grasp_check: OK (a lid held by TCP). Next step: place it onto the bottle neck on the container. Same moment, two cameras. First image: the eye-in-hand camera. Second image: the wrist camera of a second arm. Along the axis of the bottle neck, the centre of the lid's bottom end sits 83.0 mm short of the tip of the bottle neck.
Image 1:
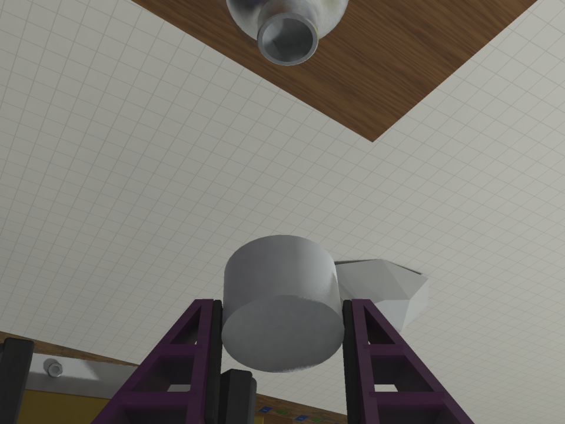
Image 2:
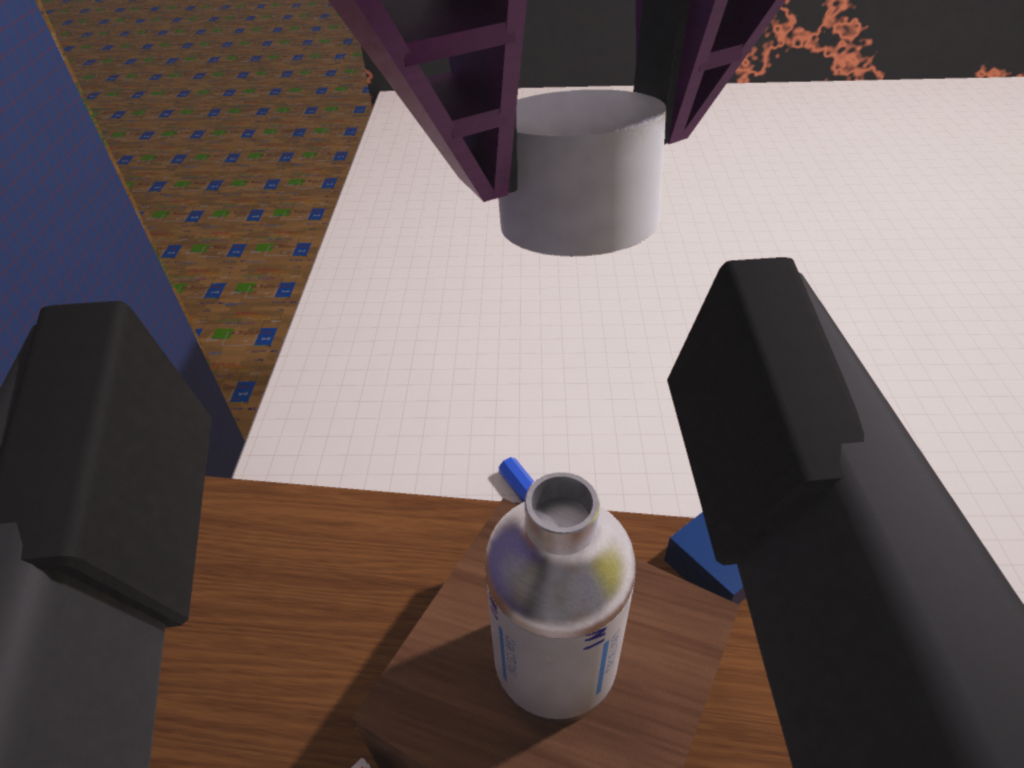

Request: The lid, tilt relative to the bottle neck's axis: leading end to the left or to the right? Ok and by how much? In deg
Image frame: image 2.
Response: Right, 3.3°
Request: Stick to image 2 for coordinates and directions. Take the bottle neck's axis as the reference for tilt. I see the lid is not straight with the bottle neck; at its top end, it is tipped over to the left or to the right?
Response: It is tipped to the left.
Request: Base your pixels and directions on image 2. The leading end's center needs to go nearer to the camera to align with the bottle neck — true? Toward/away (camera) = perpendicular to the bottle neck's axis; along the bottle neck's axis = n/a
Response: No
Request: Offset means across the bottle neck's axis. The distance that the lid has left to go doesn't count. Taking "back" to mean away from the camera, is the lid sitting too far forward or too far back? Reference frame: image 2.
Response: too far forward
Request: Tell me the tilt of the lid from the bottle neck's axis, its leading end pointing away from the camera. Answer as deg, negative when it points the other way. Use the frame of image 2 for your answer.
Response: -9.0
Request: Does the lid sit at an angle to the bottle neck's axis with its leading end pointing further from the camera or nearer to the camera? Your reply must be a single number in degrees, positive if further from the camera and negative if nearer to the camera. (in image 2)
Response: -9.0
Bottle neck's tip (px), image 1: (287, 40)
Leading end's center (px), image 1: (280, 274)
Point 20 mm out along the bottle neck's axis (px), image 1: (288, 81)
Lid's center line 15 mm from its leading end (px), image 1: (282, 328)
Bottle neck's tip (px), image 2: (562, 501)
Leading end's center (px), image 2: (578, 223)
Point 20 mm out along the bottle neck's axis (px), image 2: (564, 450)
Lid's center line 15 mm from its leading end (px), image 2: (577, 125)
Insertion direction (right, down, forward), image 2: [0.03, 0.71, 0.71]
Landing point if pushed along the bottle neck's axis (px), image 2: (564, 518)
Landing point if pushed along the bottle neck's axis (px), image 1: (280, 53)
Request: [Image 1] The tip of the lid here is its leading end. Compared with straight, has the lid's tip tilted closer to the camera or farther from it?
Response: Farther from the camera.
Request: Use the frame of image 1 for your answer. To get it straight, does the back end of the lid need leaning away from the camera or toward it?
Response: Away from the camera
